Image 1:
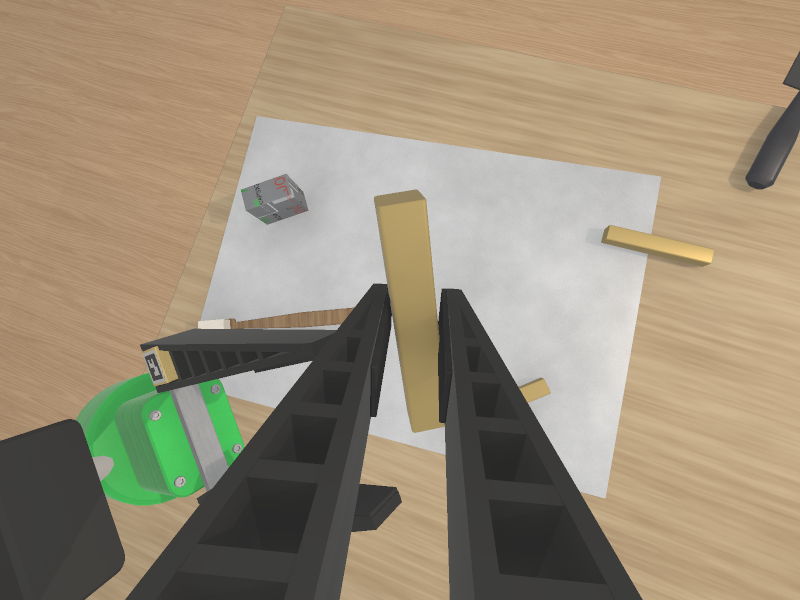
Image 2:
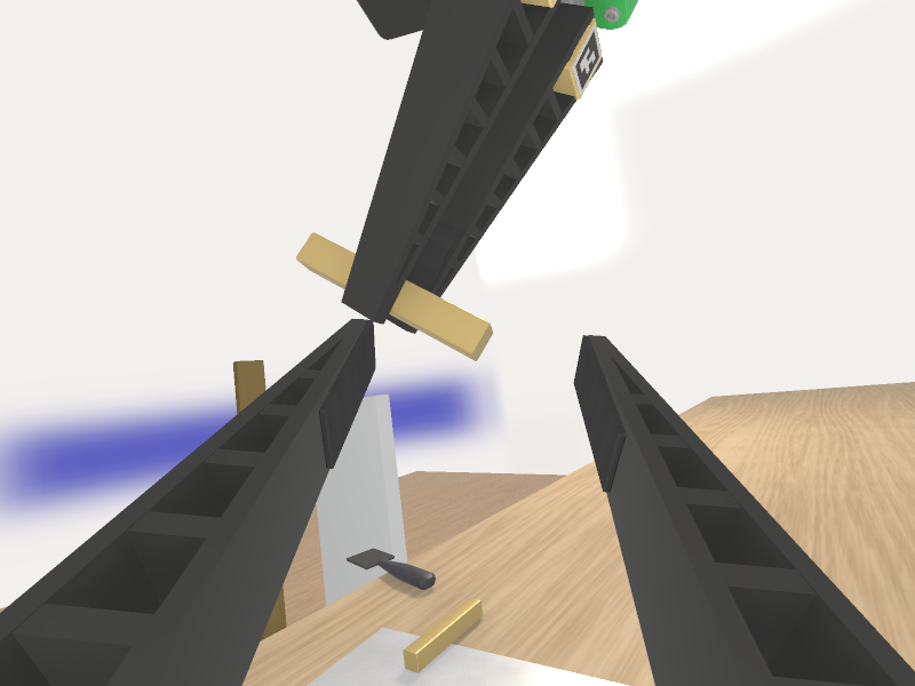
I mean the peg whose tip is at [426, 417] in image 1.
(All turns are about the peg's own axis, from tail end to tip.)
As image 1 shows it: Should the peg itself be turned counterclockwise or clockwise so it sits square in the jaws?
Clockwise

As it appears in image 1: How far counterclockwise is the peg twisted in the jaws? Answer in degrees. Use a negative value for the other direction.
12.6
